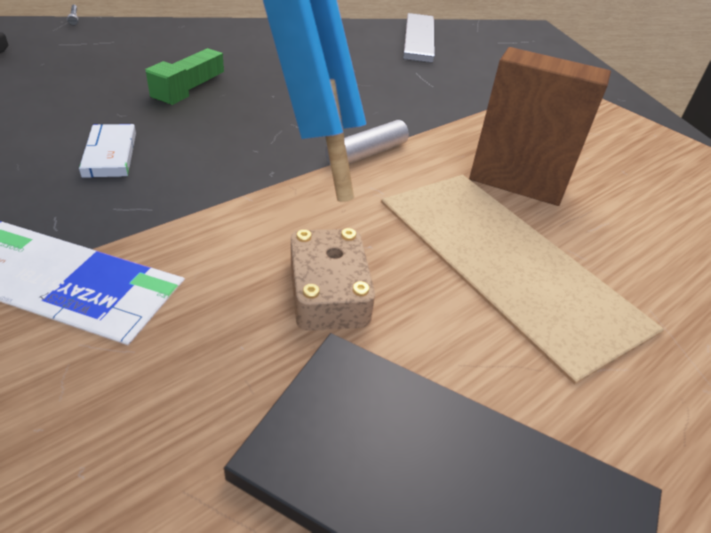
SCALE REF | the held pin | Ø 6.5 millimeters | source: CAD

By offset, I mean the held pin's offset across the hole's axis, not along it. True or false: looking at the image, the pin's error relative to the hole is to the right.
True
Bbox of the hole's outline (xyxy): [326, 246, 343, 258]
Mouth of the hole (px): (334, 252)
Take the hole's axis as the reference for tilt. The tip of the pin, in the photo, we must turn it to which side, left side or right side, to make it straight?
left
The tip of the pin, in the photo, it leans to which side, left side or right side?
right
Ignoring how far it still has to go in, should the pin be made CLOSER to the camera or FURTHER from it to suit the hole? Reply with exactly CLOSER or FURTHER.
FURTHER
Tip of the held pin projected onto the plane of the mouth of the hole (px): (340, 256)
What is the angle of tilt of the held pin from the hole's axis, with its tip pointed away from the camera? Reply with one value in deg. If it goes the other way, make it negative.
-14
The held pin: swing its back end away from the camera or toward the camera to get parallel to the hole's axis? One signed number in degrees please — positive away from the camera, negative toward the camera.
-14
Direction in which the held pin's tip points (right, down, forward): [0.15, 0.87, 0.46]
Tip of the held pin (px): (345, 198)
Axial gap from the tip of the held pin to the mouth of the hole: 28 mm
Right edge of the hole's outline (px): (343, 253)
